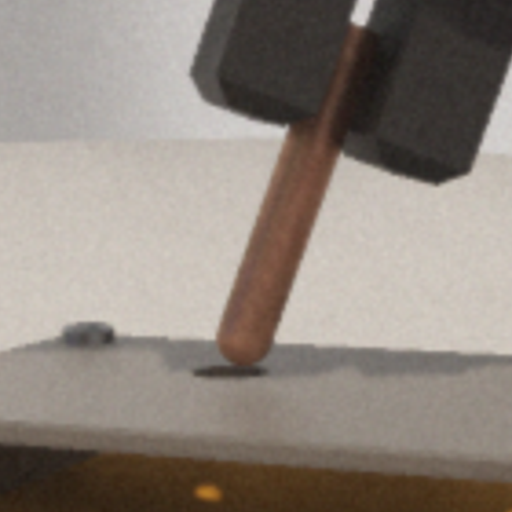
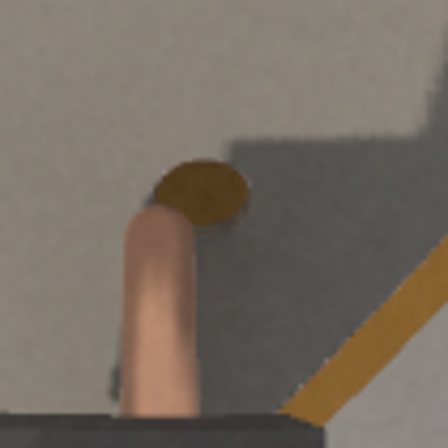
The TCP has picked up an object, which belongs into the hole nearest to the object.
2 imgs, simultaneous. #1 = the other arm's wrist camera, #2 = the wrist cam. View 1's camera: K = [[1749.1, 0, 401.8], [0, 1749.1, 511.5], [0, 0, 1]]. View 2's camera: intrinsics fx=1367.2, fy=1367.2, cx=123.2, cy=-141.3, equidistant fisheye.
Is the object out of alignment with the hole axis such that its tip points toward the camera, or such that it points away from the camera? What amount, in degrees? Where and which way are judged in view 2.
Toward, 21°
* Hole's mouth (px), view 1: [230, 371]
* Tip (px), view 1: [235, 363]
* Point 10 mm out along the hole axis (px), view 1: [227, 263]
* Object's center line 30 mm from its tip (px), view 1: [348, 45]
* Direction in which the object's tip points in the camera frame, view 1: [-0.35, 0.93, 0.15]
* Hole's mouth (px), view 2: [202, 201]
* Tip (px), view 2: [158, 211]
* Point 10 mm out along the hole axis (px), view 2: [208, 284]
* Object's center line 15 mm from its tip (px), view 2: [159, 394]
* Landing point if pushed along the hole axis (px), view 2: [158, 201]
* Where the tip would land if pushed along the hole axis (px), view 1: [235, 377]
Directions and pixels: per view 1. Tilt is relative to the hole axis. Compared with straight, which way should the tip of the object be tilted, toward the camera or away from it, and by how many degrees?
Away from the camera, 3°
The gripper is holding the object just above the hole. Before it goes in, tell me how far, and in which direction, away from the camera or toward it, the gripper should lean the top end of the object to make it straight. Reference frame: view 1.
3 degrees, toward the camera
